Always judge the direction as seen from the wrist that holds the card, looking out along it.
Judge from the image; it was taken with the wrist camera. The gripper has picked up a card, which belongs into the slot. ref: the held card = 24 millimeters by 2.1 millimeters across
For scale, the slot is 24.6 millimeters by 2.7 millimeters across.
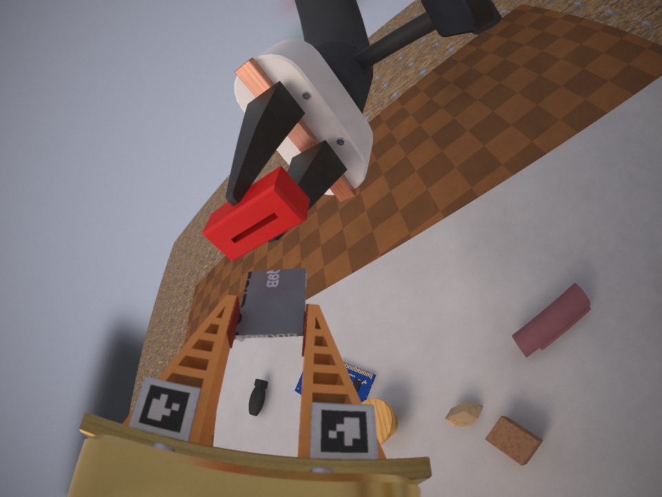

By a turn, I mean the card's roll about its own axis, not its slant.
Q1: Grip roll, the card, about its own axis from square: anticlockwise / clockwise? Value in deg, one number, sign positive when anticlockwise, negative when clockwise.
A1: 12.3
